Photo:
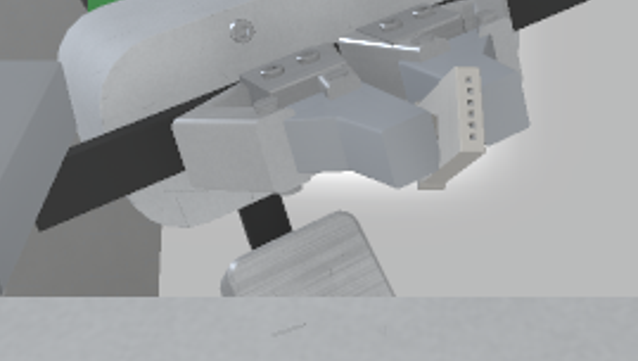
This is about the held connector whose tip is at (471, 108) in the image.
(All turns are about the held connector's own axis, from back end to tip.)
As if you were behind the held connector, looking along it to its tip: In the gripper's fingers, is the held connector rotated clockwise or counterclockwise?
Counterclockwise
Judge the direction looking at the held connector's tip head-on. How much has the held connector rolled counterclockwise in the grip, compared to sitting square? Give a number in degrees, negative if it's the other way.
-25
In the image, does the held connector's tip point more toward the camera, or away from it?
Toward
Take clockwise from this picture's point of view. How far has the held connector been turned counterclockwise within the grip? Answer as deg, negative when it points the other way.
-25
